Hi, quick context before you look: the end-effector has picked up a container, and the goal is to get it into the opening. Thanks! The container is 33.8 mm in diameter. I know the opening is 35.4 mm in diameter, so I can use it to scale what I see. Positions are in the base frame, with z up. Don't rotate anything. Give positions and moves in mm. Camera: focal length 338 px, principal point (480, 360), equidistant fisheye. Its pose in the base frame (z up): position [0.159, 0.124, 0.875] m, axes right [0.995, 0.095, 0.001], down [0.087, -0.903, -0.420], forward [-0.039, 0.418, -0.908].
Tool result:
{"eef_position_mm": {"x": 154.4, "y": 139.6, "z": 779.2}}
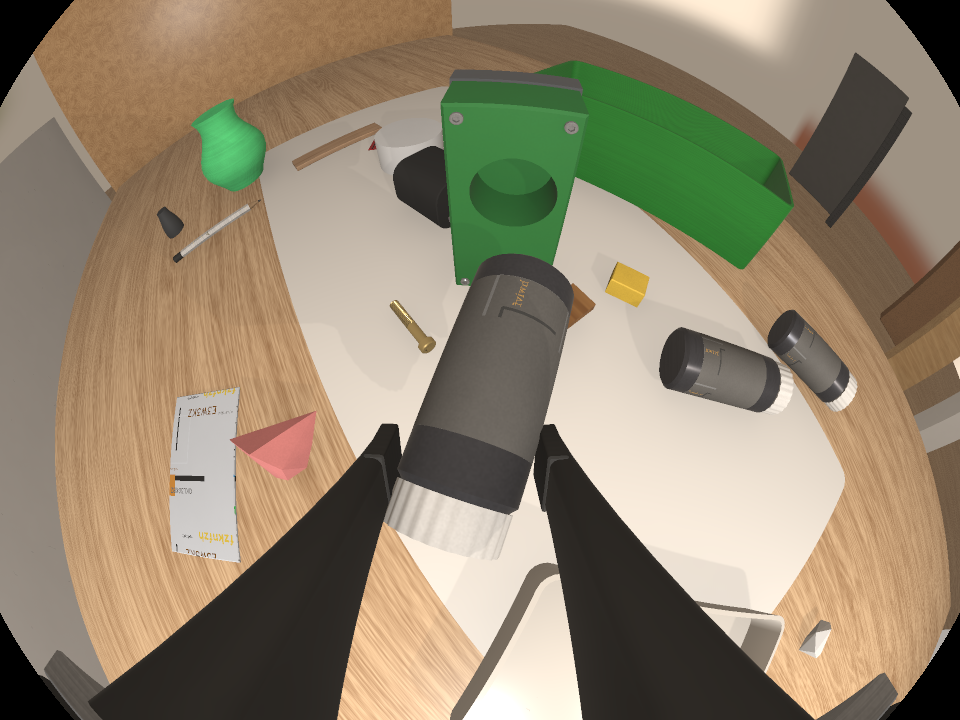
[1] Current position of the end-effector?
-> {"x": 154.4, "y": 139.6, "z": 779.2}
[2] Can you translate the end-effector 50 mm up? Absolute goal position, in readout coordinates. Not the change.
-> {"x": 154.4, "y": 139.6, "z": 829.2}
